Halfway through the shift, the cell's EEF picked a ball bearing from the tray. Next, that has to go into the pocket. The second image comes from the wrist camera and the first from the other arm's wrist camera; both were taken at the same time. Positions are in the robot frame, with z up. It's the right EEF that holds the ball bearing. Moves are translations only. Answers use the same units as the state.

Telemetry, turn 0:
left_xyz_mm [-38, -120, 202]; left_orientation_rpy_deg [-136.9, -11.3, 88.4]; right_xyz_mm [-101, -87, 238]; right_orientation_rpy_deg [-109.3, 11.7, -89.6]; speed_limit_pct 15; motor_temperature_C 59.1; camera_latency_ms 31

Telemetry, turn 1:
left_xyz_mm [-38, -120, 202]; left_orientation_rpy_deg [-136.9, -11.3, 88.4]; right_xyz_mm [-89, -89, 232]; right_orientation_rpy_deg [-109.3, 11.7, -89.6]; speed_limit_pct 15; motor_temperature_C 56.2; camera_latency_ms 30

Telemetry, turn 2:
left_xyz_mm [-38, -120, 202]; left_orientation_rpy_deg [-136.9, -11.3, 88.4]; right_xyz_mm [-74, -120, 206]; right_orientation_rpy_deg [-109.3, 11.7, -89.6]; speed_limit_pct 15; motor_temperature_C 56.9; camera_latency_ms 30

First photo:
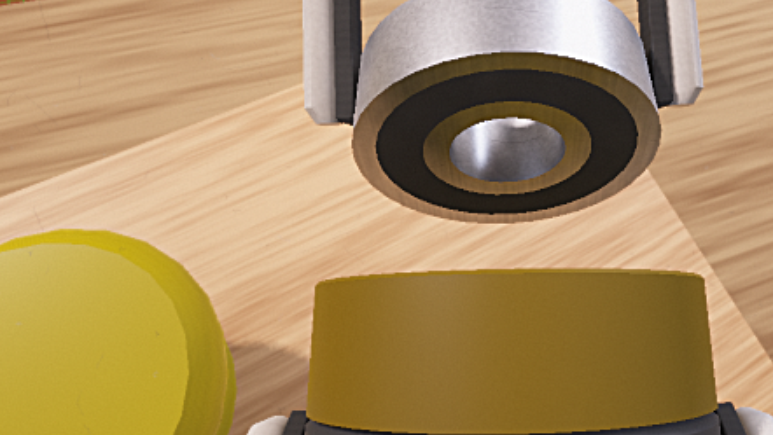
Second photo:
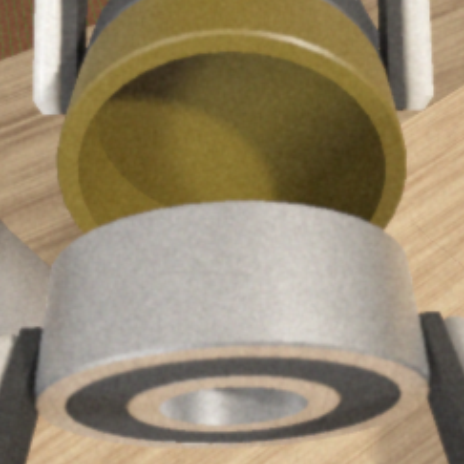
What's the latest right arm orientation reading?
[-109.3, 11.7, -89.6]
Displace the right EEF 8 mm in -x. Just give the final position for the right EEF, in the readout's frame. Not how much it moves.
[-82, -120, 206]
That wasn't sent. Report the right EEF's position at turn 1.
[-89, -89, 232]
